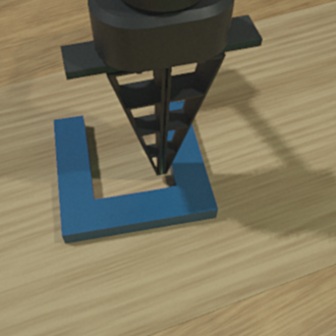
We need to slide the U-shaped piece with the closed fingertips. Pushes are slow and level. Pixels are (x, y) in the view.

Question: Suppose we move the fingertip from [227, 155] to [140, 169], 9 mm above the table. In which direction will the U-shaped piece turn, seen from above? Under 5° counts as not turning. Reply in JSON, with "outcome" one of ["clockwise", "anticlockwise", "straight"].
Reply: {"outcome": "straight"}
